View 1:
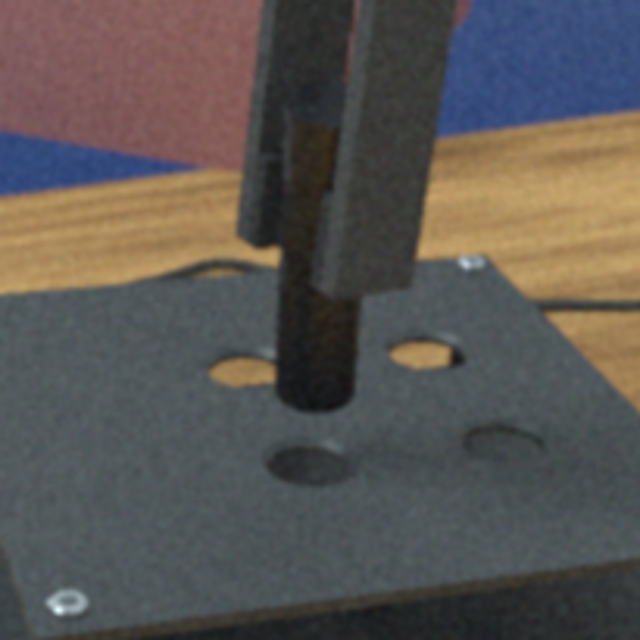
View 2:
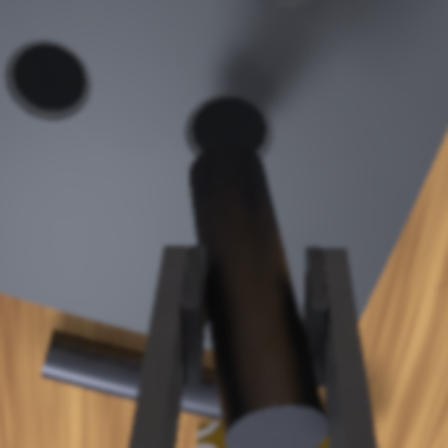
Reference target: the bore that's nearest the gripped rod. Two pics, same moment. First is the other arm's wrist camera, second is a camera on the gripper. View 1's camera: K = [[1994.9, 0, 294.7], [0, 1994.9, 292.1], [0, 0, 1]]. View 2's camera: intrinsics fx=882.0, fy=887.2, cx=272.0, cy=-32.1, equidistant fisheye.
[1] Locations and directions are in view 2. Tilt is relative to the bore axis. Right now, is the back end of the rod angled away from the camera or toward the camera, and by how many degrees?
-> Away from the camera, 7.2 degrees

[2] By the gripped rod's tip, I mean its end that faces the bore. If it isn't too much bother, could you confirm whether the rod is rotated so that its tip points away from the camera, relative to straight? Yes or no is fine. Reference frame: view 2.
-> No

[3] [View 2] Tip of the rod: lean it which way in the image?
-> Right

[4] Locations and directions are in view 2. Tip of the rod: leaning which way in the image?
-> Left

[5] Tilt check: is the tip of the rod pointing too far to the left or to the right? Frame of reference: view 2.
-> left
